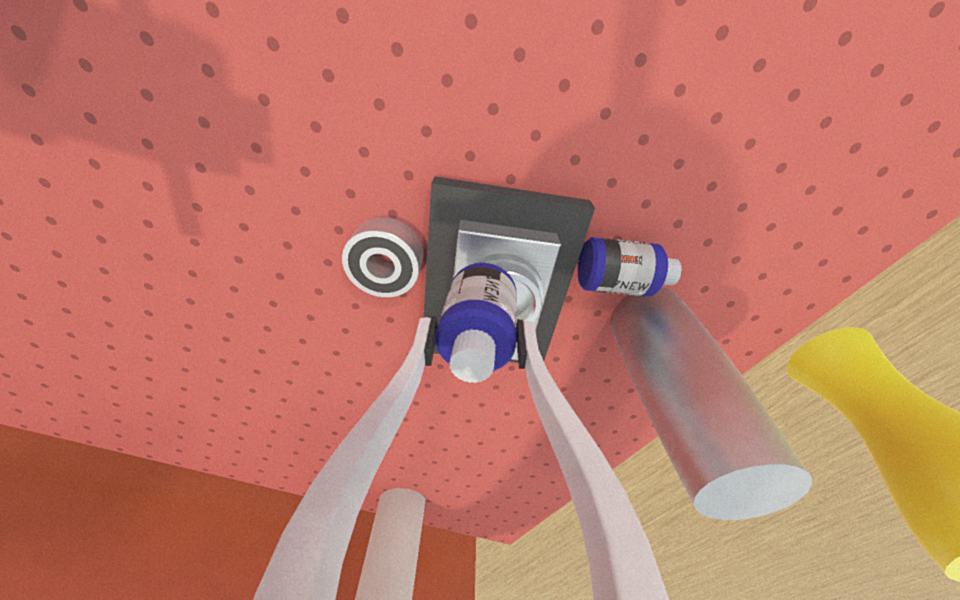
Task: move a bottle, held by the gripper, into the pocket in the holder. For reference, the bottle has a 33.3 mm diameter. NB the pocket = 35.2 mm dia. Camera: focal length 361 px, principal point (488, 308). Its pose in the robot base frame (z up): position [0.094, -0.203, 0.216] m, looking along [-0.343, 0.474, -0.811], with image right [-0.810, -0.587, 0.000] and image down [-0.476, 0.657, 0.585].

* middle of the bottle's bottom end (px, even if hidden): (483, 290)
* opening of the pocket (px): (502, 305)
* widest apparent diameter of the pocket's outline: 62 px
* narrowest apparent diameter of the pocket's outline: 50 px
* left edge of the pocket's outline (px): (472, 306)
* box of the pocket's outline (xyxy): [471, 279, 533, 329]
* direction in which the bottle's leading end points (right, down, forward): [0.07, -0.54, 0.84]
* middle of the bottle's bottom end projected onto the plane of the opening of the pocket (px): (484, 277)
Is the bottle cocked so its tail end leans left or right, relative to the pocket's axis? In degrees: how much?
left, 4°
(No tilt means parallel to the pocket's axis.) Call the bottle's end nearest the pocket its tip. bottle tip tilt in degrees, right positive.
4
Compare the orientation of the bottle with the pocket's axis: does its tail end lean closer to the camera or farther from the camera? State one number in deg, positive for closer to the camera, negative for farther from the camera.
3
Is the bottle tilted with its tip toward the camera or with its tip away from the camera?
It's tilted 3° with its tip away from the camera.
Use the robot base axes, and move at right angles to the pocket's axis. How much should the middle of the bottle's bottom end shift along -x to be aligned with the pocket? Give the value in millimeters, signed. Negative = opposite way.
19.7
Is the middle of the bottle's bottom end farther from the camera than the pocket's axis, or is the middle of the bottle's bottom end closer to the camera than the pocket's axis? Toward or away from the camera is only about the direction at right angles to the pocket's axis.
closer
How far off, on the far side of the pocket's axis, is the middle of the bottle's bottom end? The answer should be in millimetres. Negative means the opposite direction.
-19.3
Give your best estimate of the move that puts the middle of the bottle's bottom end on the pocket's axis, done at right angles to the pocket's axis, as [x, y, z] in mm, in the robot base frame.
[-19.7, 9.2, 0.0]
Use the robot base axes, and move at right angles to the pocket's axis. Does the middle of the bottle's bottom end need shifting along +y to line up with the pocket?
yes
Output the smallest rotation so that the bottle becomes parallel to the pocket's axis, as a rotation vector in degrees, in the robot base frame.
[0, -5, 0]
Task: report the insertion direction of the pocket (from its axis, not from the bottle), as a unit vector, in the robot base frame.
[0.00, 0.00, -1.00]
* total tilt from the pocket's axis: 5°
